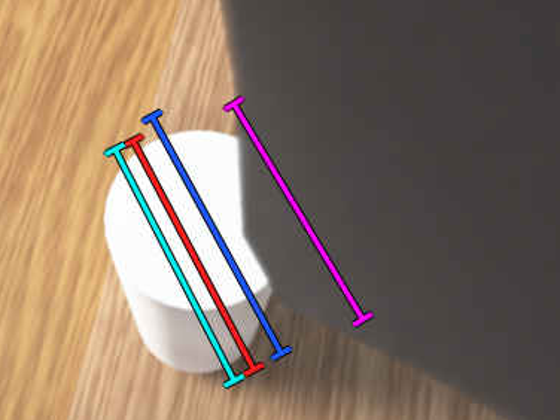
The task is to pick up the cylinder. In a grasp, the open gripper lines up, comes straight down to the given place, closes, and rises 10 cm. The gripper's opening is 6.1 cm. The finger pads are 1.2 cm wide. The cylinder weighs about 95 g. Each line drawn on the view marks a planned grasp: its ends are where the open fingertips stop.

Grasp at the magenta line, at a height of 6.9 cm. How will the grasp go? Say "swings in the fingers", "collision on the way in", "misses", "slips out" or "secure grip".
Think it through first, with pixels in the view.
Open fingertips: (233, 103) and (362, 319)
Way in: clear.
The fingers overlap it by 2.1 cm from their tips.
They meet a corner or a slope.
That's too steep for friction to hold.
Answer: slips out
